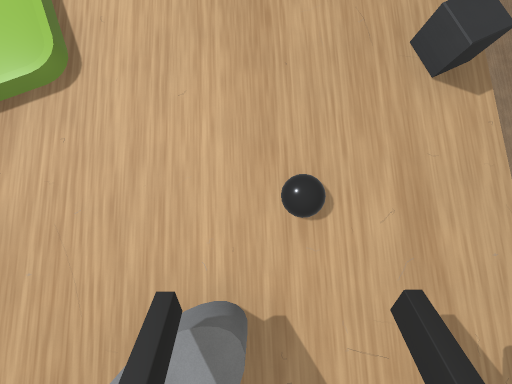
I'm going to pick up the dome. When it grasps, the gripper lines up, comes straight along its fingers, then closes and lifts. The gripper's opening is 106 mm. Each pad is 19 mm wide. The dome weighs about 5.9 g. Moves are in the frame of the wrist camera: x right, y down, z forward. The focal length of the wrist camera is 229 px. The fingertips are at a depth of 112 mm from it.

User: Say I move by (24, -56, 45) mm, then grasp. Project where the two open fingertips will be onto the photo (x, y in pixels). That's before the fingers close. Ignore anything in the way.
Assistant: (236, 188) and (391, 187)

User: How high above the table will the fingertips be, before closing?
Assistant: 19 mm

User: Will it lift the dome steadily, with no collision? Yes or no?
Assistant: No

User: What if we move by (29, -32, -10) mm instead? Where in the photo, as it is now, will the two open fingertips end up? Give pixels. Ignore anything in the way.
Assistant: (237, 241) and (476, 240)

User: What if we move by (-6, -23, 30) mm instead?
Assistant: (185, 241) and (356, 240)

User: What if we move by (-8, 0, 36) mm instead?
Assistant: (185, 275) and (350, 274)

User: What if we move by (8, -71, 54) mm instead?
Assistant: (215, 167) and (361, 166)

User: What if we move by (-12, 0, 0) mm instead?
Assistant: (154, 302) and (371, 300)

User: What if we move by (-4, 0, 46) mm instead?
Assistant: (195, 270) and (349, 269)

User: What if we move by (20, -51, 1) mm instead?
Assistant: (220, 197) and (435, 195)
